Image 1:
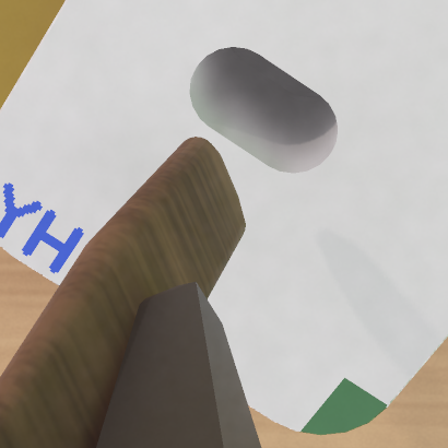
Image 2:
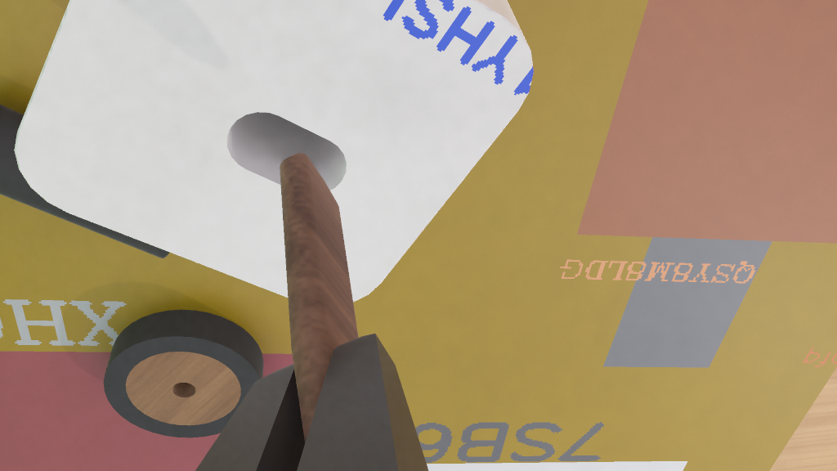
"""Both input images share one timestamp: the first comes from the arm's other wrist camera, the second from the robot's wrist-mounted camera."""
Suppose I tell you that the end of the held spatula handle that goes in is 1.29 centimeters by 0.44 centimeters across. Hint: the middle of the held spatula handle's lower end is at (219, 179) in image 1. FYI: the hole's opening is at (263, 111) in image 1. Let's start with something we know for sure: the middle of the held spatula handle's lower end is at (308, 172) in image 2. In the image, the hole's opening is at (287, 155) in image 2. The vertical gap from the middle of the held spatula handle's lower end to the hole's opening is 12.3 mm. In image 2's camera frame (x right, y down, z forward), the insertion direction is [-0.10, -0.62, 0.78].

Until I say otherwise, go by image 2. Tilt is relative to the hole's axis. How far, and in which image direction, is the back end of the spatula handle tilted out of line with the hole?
5° to the right
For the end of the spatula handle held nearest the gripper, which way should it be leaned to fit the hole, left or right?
left
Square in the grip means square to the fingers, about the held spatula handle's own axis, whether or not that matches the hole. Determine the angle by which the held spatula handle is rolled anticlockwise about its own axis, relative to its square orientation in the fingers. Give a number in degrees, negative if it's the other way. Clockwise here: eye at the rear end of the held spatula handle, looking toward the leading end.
-3
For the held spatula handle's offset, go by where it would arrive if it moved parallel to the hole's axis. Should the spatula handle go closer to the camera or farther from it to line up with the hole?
Farther
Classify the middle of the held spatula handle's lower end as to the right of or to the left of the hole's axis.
Right
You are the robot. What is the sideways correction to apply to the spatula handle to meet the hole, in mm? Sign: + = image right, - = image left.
-3.2 mm
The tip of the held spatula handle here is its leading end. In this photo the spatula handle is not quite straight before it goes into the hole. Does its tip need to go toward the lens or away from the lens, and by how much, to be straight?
Away from the lens, 3°
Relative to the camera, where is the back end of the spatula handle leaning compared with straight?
Away from the camera
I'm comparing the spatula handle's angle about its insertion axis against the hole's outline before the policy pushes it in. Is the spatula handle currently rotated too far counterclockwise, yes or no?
No.
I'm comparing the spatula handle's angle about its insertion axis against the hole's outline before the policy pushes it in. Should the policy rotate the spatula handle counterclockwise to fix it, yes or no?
Yes.
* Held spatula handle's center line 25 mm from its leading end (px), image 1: (163, 258)
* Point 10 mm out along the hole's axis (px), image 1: (255, 136)
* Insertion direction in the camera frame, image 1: [0.10, -0.33, 0.94]
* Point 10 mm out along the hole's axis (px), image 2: (285, 191)
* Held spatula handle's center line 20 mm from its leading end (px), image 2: (318, 267)
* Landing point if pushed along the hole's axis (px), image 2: (309, 128)
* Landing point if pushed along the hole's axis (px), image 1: (232, 145)
